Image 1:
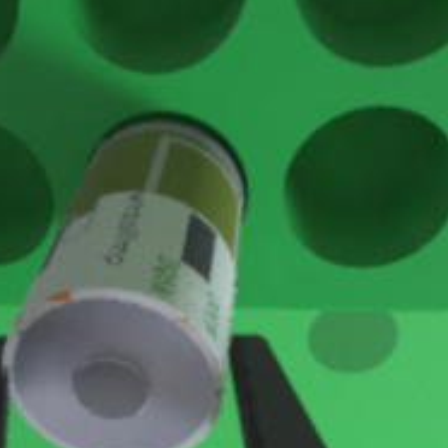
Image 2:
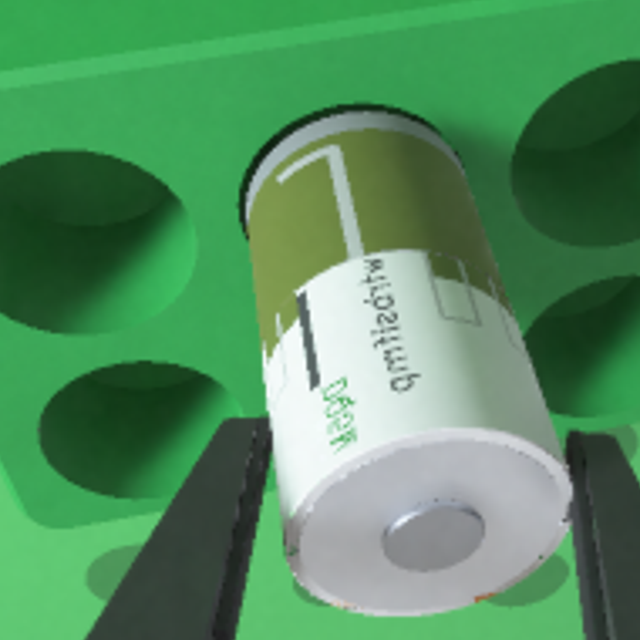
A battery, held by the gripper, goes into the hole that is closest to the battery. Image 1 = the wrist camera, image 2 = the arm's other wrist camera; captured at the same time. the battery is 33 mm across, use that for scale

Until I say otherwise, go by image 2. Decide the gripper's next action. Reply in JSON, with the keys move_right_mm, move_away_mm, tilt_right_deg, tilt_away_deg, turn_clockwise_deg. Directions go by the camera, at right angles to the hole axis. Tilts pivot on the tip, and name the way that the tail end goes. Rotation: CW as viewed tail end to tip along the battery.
{"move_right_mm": -0.4, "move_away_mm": 0.6, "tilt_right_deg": 0, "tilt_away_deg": 0, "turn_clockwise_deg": 0}
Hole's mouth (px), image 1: [165, 194]
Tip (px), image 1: [162, 201]
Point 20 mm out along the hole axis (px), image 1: [152, 240]
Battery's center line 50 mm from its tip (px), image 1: [123, 341]
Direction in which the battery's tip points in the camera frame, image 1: [0.13, -0.64, 0.76]
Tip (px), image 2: [358, 206]
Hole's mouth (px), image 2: [354, 202]
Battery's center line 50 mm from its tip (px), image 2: [415, 458]
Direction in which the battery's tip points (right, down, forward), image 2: [-0.18, -0.67, 0.72]
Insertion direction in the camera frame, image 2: [-0.18, -0.67, 0.72]
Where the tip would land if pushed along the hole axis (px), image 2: [356, 199]
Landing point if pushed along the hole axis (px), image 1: [163, 197]
